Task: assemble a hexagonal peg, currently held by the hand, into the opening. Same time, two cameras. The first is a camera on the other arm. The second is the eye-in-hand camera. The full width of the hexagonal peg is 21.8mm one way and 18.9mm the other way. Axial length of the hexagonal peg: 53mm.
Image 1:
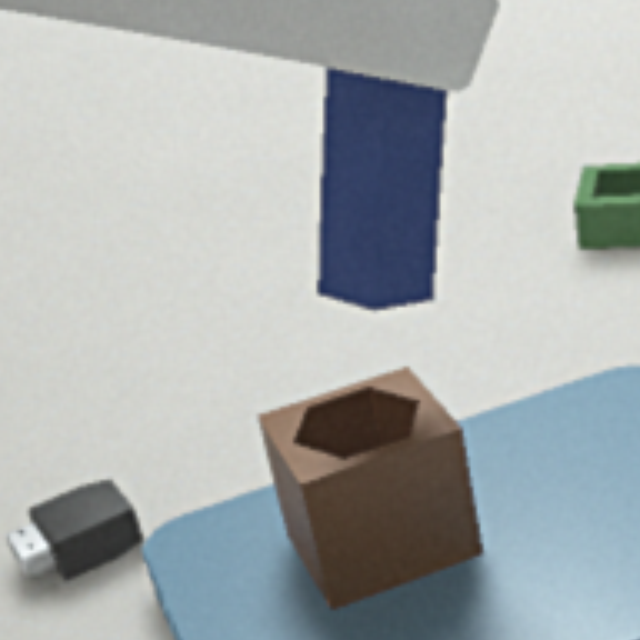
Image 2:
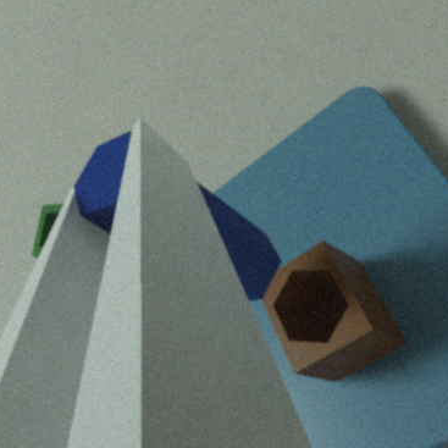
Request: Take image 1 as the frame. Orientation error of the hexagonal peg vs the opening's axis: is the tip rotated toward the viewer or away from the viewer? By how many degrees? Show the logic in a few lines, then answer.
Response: If it were straight, the hexagonal peg would be seen about 65° from end-on
It's seen about 67° from end-on
Its back end leans 67 - 65 = 2° away from the viewer, so its tip points toward the viewer
So: toward, 2°
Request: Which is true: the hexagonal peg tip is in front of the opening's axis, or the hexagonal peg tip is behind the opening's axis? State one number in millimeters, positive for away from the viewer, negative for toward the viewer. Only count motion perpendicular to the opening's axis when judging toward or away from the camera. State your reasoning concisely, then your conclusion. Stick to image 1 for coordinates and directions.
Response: Image 1: tip at [377, 284], opening at [356, 421]
Image 2: tip at [247, 268], opening at [309, 305]
Let g be the gap along the axis, d the offset away from image 1's camera, and s the offset to the right in image 1
s ≈ 7.6 mm
In image 1 it looks 21.1 mm out along the axis: 0.87 g + 0.5 d - 0.01 s = 21.1
In image 2 it looks -3.1 mm across the axis (down is positive): 0.57 d - 0.82 s = -3.1
Solving: g = 21.2 mm, d = 5.5 mm
So: 5.5
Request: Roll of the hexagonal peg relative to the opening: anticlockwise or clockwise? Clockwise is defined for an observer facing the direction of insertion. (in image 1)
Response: anticlockwise
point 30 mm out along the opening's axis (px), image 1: [324, 258]
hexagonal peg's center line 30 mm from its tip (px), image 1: [386, 106]
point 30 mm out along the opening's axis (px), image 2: [252, 283]
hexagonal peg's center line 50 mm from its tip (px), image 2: [115, 179]
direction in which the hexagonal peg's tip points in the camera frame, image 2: [0.68, 0.49, 0.54]
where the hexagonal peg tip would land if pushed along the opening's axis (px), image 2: [286, 284]
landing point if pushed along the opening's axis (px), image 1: [397, 396]
